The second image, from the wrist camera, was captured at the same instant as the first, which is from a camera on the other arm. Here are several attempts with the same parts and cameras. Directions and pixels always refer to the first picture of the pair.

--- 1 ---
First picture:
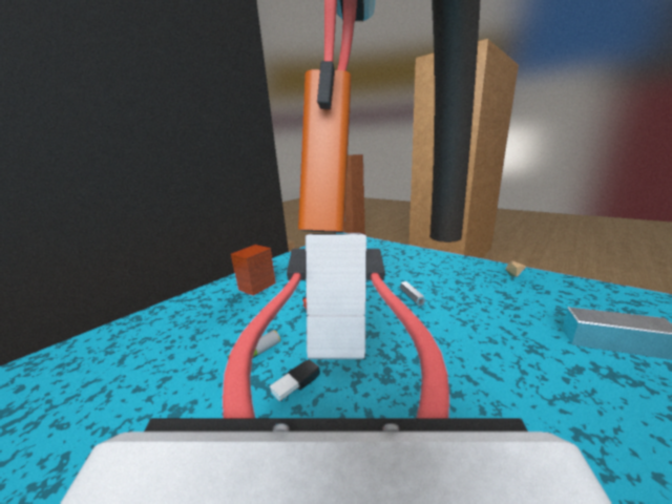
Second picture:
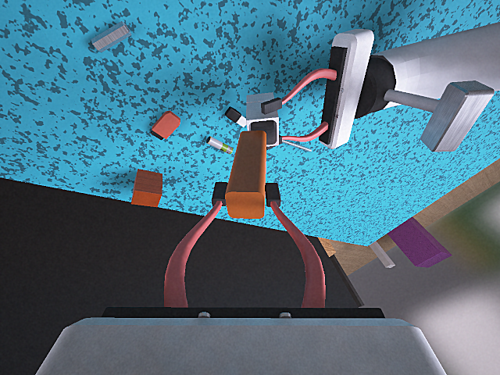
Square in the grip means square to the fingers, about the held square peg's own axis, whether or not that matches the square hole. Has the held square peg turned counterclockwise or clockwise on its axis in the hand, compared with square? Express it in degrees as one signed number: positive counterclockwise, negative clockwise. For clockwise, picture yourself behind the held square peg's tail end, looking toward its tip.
5
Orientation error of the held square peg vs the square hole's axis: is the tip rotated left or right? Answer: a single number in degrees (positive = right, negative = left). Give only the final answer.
-3
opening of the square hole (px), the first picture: [336, 234]
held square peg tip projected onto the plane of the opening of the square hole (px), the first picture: [322, 233]

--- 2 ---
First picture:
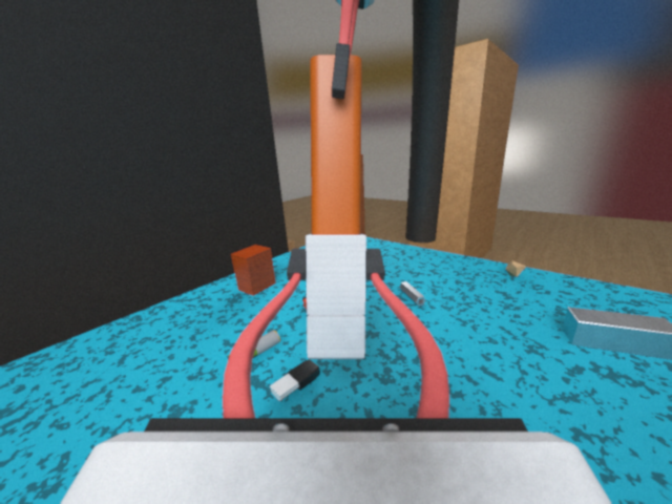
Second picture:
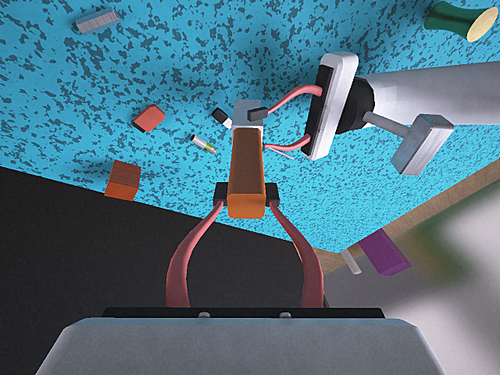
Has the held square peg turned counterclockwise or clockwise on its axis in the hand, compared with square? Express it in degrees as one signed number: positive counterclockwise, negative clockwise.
0
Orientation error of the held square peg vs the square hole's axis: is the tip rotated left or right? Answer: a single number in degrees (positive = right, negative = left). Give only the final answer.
0
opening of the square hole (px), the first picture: [336, 234]
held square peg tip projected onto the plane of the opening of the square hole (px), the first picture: [335, 234]
